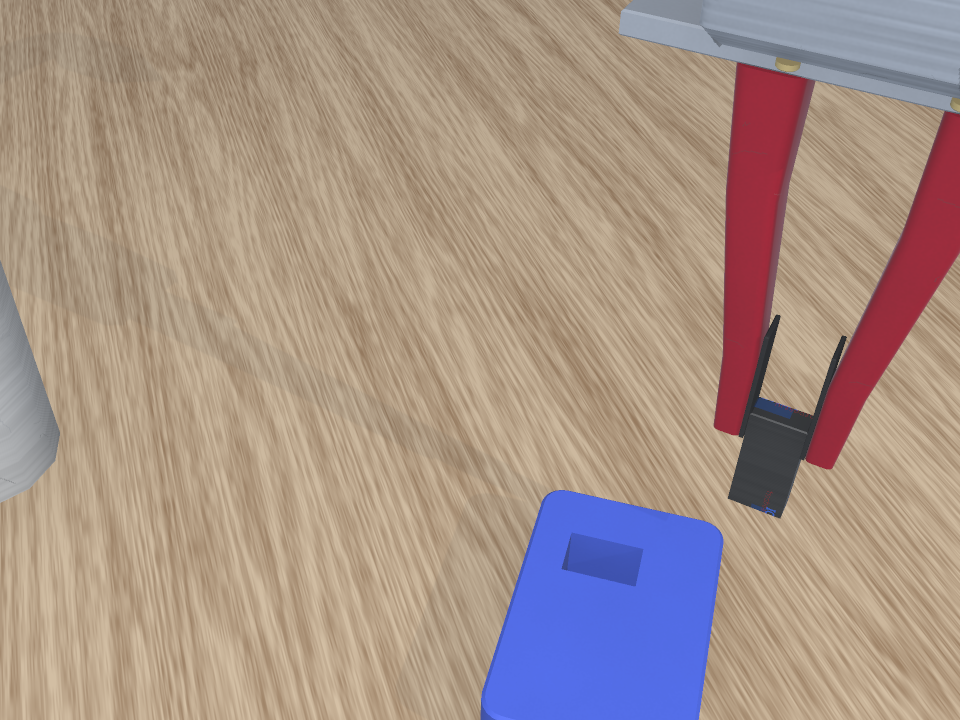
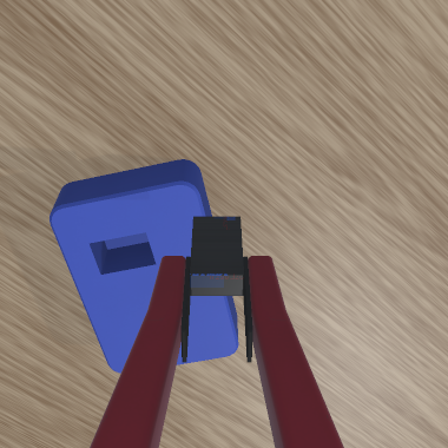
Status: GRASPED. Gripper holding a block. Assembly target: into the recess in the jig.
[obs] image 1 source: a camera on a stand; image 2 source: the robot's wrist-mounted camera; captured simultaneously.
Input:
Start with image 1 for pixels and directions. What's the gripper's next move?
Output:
Turn the block 12.5° anticlockwise, as seen from its tail end. Shift the block 40.1 mm to the left and 17.7 mm nearer to the camera. Then guide it straight in.

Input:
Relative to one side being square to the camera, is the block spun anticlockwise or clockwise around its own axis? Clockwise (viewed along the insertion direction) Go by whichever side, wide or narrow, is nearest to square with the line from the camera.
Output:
Clockwise
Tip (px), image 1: (757, 500)
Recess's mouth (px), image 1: (602, 558)
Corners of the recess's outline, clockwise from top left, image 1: (571, 532), (643, 549), (635, 586), (561, 569)
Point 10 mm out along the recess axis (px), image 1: (606, 538)
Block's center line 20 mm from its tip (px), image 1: (771, 453)
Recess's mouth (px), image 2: (122, 254)
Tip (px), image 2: (216, 226)
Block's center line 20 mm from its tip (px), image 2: (216, 257)
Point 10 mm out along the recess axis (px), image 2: (119, 268)
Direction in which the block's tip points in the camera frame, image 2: [0.00, -0.56, 0.83]
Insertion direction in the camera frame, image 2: [0.00, -0.56, 0.83]
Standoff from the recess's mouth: 22.4 mm
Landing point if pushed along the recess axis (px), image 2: (216, 195)
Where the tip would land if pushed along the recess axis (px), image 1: (743, 548)
